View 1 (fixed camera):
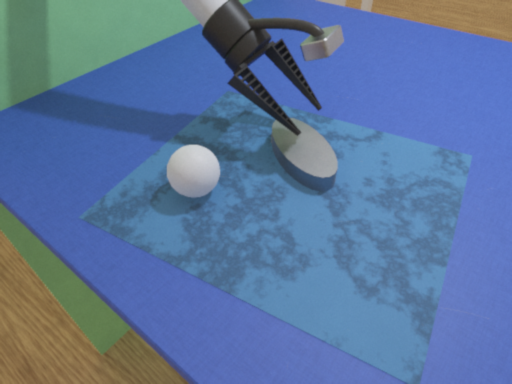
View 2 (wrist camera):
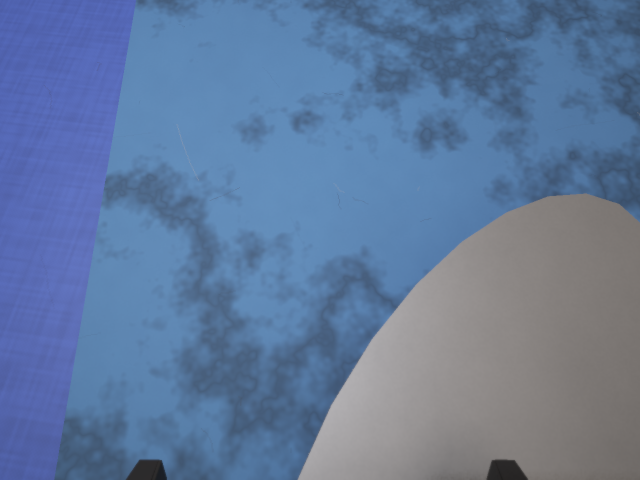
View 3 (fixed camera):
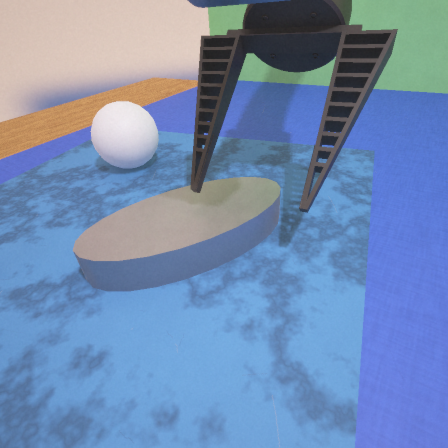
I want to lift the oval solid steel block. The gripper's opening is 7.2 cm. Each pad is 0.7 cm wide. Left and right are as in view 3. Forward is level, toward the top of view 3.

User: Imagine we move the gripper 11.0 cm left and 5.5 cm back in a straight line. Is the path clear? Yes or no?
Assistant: Yes
